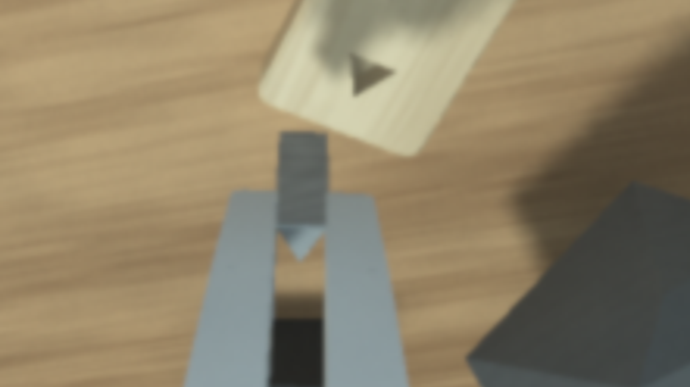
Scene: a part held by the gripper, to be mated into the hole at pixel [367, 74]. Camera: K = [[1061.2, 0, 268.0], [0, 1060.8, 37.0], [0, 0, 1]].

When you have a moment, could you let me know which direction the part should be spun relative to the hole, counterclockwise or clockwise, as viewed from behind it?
Clockwise

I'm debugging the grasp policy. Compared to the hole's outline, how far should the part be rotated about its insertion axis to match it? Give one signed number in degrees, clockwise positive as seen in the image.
23°

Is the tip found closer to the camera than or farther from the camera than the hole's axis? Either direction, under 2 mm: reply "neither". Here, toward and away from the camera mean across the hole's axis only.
Farther

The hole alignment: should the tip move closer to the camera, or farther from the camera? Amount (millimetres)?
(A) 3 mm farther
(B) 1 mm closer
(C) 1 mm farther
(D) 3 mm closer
D

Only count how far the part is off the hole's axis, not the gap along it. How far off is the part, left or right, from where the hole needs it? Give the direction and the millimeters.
12 mm left

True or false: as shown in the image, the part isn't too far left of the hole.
False
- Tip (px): (303, 142)
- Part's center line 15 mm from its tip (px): (302, 195)
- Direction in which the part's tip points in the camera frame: [0.04, -0.49, 0.87]
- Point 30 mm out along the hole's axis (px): (378, 171)
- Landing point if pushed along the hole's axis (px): (303, 91)
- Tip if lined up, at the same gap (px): (372, 124)
